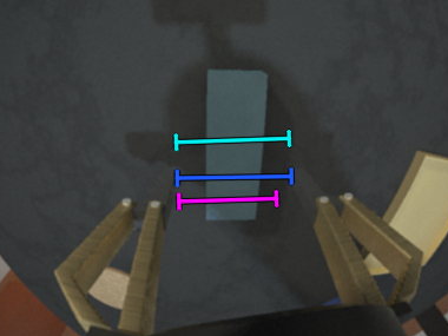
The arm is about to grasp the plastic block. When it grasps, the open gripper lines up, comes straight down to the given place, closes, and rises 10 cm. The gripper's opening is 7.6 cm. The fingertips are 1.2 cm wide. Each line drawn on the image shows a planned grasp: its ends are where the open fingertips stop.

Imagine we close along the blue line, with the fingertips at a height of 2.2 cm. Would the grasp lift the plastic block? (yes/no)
no
